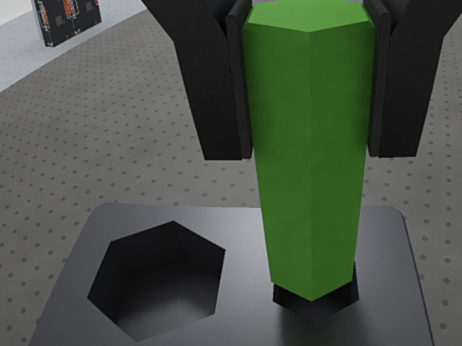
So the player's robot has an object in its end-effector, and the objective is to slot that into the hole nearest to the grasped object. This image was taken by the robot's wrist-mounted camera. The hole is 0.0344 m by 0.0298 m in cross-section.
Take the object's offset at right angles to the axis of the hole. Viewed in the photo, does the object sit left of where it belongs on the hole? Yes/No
Yes
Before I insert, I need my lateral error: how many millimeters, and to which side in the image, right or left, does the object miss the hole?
1.5 mm, left
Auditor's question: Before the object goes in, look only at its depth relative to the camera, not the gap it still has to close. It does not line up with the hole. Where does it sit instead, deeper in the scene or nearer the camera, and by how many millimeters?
Nearer the camera, 1.3 mm
